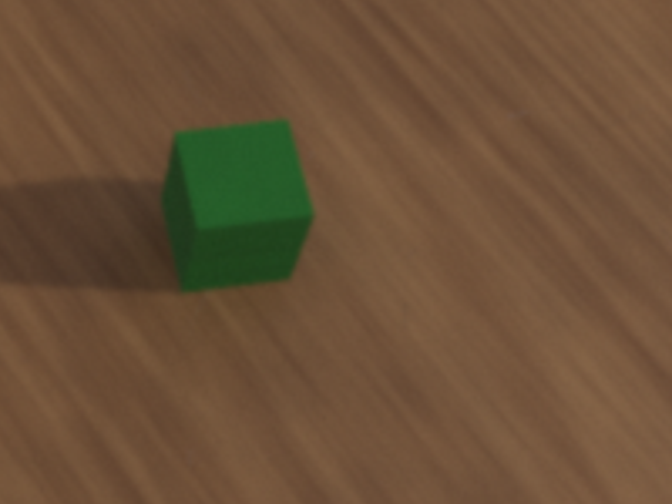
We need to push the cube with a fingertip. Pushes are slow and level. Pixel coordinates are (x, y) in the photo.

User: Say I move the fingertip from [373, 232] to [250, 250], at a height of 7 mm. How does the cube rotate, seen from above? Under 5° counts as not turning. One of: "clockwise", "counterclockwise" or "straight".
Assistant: clockwise
